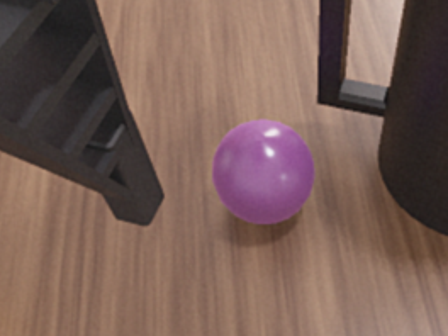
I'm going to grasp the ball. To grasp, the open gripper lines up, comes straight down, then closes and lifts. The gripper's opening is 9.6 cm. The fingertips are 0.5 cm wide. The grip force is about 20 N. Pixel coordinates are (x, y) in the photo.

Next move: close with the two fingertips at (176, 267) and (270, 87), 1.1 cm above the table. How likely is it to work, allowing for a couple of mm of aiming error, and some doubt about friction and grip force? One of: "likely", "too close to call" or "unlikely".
unlikely
